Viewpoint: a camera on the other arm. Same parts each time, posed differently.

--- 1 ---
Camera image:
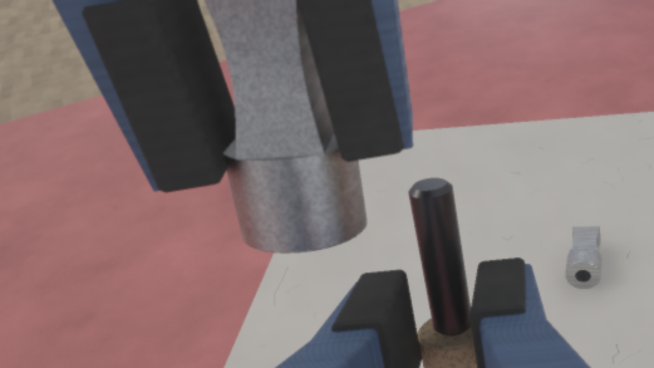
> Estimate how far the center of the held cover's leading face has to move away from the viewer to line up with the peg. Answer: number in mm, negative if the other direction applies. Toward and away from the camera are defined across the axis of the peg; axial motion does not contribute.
12

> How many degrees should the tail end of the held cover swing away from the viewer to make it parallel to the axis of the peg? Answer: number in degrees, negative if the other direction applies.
-2

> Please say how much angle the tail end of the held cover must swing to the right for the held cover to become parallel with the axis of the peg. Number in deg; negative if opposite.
-4

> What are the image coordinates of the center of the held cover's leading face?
(306, 230)

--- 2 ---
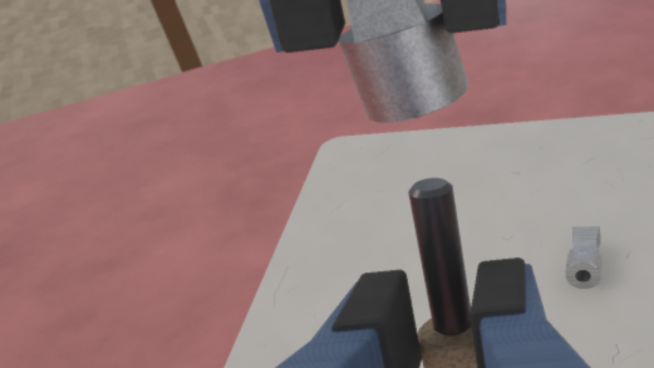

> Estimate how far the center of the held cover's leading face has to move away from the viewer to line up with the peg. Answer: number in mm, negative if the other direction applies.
-10

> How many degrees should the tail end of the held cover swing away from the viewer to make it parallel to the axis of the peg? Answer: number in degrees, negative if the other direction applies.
1

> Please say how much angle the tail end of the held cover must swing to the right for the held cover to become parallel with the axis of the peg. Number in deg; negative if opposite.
9

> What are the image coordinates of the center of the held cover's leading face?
(418, 101)

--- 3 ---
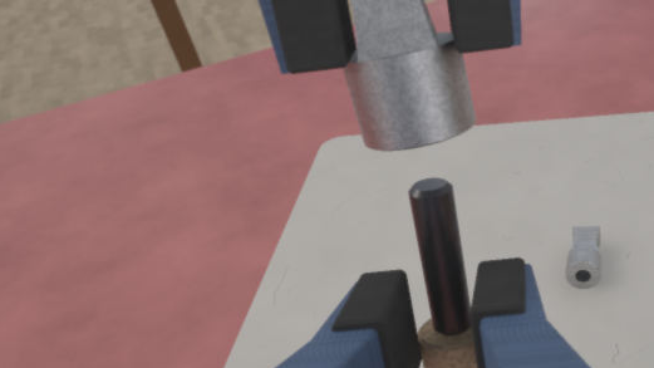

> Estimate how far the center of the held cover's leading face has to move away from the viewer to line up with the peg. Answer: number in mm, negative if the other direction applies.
1

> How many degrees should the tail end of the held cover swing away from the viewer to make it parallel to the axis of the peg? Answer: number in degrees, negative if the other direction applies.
-3

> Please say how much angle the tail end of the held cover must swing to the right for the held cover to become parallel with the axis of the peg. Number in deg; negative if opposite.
4

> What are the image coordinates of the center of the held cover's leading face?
(420, 132)

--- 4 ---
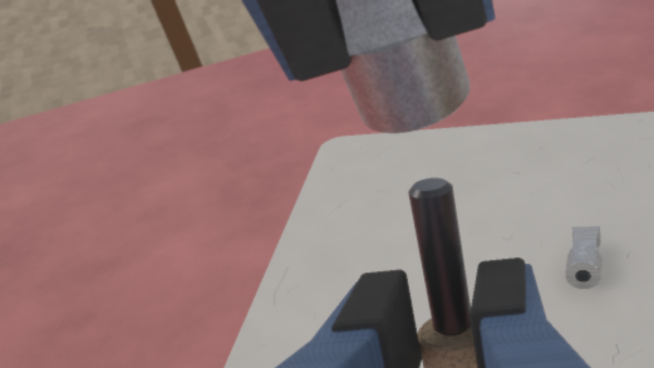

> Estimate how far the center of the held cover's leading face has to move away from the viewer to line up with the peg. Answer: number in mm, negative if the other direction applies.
-1

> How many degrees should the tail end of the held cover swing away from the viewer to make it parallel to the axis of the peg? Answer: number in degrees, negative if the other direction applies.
13

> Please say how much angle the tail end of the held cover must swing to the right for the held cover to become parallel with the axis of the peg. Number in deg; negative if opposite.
10

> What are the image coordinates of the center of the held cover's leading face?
(415, 100)

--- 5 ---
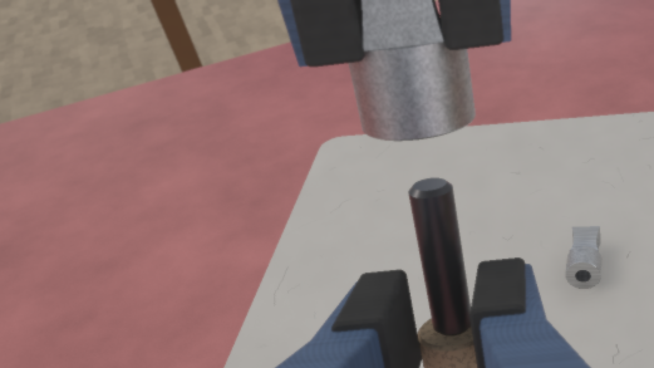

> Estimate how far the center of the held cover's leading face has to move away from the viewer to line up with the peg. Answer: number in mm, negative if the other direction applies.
0

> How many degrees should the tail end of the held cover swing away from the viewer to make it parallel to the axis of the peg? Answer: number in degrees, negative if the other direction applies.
0

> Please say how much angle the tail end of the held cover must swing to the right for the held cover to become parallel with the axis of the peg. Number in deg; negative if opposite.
0

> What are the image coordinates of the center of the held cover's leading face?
(419, 122)

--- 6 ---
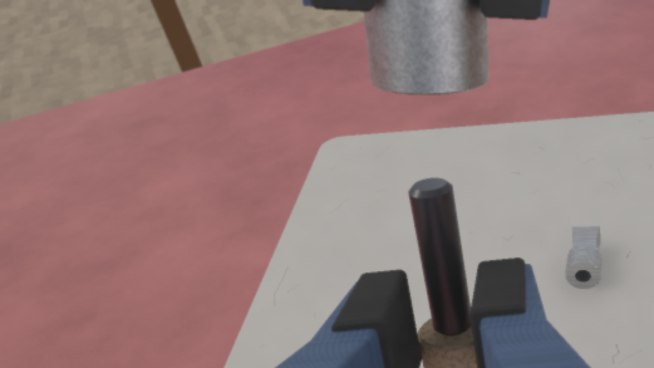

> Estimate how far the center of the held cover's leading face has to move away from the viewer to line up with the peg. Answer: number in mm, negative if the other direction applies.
1

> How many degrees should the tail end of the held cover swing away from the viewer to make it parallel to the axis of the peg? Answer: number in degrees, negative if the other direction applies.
-1

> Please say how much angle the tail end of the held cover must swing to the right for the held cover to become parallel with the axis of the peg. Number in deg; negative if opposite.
-5

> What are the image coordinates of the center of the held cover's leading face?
(430, 81)

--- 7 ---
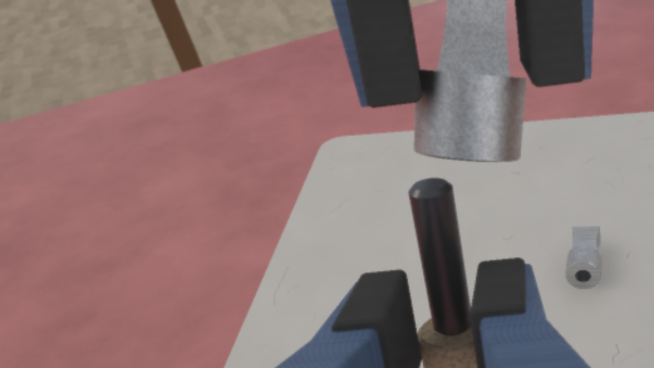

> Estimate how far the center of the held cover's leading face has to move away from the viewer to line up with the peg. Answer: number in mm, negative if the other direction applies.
-4

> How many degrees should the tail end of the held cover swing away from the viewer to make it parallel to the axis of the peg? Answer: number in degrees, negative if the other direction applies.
-12

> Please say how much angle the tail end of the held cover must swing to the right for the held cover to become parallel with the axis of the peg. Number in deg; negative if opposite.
-11

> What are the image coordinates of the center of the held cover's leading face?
(467, 155)

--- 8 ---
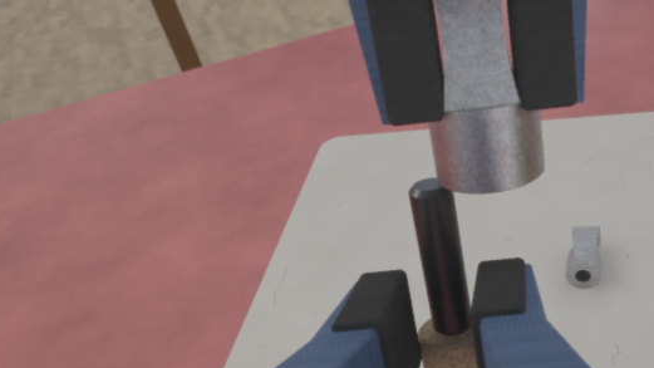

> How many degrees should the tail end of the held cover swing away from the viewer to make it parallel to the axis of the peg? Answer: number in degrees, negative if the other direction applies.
0

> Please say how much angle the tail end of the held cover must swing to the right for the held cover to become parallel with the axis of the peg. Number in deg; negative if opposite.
0

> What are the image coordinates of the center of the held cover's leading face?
(491, 173)
